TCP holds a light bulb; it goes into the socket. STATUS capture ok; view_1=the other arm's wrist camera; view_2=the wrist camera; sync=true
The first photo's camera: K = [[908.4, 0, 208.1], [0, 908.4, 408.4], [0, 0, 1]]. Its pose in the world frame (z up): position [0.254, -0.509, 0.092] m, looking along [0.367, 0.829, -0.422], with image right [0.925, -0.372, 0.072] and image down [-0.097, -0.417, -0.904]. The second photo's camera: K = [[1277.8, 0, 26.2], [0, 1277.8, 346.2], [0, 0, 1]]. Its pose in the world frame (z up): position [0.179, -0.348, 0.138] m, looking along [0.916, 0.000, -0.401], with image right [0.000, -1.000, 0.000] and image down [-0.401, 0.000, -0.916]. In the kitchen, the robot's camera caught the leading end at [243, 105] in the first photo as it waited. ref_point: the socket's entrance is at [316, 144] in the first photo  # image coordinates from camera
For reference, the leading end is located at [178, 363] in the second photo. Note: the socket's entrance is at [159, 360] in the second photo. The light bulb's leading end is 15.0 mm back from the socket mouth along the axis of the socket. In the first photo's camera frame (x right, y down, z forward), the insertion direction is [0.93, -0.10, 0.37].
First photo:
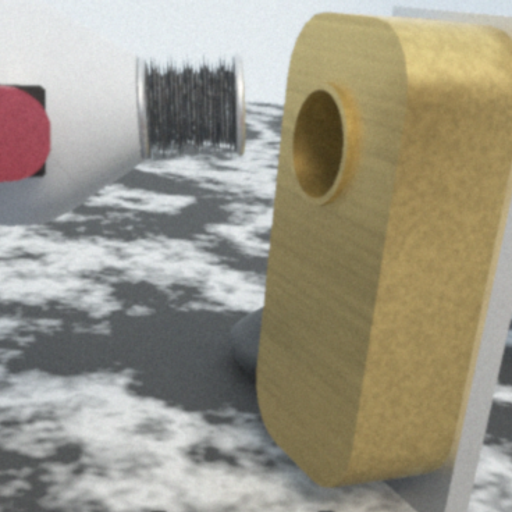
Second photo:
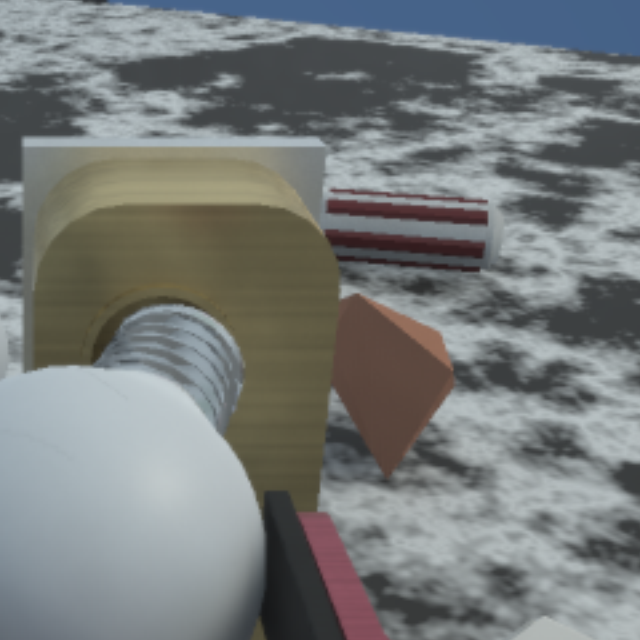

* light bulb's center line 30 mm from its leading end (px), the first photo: [61, 112]
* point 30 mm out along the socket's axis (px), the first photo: [153, 143]
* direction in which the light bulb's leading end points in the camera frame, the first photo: [1.00, -0.04, 0.00]
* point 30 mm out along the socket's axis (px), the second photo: [185, 470]
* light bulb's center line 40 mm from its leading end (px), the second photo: [68, 565]
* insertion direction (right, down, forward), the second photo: [0.00, -0.40, 0.92]
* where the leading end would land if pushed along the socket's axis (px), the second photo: [165, 315]
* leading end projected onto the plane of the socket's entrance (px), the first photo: [322, 107]
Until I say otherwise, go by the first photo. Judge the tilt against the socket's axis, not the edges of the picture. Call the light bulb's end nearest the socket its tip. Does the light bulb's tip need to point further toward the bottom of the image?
Yes
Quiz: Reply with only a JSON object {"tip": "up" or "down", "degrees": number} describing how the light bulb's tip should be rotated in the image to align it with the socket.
{"tip": "down", "degrees": 3}
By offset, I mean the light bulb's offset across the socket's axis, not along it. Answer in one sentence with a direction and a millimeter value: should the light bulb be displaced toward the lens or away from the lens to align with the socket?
It should be displaced 1.4 mm away from the lens.
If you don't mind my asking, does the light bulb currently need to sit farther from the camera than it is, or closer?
farther
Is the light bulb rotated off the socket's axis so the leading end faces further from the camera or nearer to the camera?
nearer
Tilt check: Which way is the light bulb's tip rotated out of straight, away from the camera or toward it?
The tip is rotated 22° toward the camera.
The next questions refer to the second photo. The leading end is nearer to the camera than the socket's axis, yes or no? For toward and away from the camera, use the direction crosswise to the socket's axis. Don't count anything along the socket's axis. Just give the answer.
yes
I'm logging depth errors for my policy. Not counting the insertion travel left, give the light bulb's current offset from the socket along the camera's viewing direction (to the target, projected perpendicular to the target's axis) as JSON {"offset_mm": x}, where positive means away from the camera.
{"offset_mm": -6.0}
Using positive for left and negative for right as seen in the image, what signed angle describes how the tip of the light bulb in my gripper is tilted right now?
-22°
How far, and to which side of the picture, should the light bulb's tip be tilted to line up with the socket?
22° to the left
